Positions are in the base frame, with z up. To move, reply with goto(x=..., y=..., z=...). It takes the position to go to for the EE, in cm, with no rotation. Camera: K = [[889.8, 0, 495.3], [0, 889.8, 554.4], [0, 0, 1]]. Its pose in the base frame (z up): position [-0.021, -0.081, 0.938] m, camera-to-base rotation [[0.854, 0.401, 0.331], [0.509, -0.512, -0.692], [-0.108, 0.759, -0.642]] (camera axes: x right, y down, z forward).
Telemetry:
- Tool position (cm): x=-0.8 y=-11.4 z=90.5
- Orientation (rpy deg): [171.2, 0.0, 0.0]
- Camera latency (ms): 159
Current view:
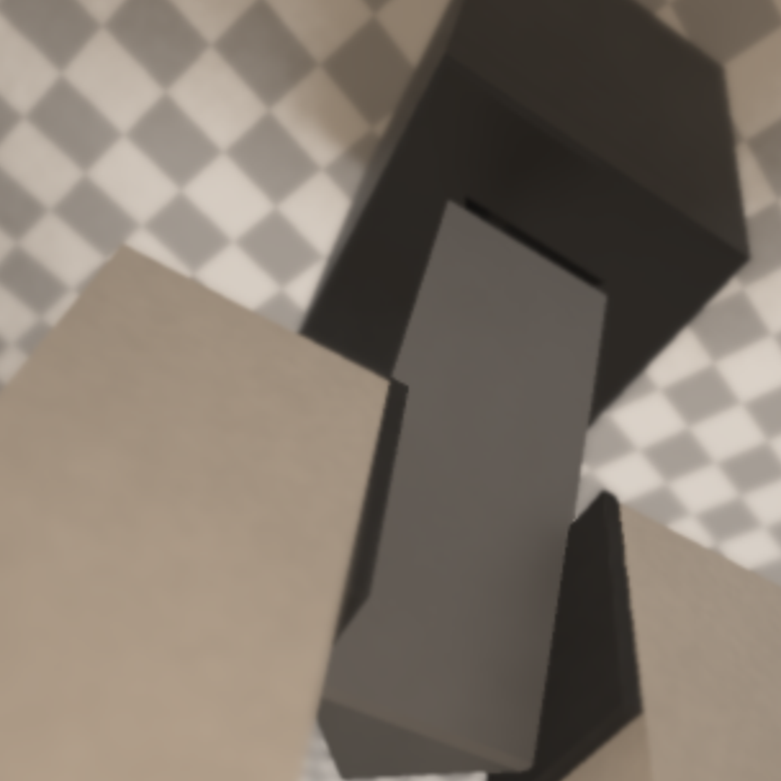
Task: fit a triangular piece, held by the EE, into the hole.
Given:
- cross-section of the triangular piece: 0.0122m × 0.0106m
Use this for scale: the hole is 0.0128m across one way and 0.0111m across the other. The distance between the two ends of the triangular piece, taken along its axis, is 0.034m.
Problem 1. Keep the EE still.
goto(x=-0.8, y=-11.4, z=90.5)

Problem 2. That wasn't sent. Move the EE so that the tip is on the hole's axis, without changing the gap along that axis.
goto(x=-0.5, y=-11.9, z=90.5)
